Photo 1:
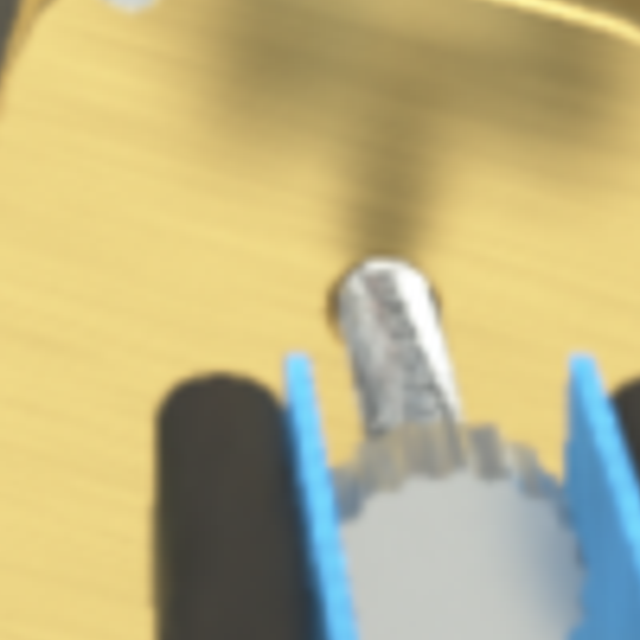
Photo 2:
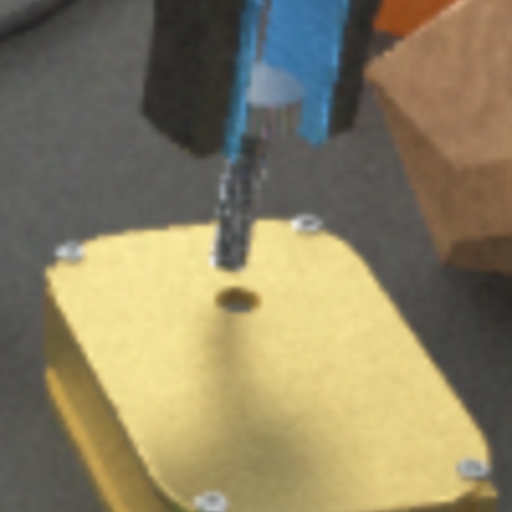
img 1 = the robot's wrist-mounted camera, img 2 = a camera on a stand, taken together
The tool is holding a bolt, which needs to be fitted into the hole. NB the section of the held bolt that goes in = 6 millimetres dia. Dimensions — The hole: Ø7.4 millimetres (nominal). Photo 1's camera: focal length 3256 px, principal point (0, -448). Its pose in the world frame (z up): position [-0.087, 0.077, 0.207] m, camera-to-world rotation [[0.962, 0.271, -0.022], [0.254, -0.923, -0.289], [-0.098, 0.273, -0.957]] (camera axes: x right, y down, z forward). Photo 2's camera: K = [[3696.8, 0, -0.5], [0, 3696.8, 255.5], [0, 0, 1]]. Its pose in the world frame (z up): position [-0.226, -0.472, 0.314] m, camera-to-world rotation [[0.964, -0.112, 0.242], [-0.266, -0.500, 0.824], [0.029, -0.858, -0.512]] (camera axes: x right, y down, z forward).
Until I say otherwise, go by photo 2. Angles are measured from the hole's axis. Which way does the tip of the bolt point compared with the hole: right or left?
Left

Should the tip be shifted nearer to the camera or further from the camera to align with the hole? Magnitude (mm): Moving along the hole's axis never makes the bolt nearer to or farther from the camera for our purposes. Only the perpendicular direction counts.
2.5 mm nearer

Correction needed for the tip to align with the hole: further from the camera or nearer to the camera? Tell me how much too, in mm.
2.5 mm nearer

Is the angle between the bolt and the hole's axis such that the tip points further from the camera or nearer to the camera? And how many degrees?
3 deg nearer

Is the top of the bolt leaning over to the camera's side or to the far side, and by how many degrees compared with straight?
To the far side, 3 degrees.
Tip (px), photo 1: (385, 302)
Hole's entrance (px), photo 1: (383, 310)
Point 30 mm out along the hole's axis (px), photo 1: (391, 584)
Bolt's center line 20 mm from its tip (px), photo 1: (426, 481)
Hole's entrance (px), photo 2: (238, 299)
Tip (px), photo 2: (228, 264)
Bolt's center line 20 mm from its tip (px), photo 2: (247, 147)
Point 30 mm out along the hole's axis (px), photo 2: (250, 127)
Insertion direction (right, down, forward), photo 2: [-0.03, 0.86, 0.51]
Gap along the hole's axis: 4.6 mm
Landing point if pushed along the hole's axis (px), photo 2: (226, 290)
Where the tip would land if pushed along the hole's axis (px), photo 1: (384, 266)

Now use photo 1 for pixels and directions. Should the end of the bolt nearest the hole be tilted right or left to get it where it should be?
right

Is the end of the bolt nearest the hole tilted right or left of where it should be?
left
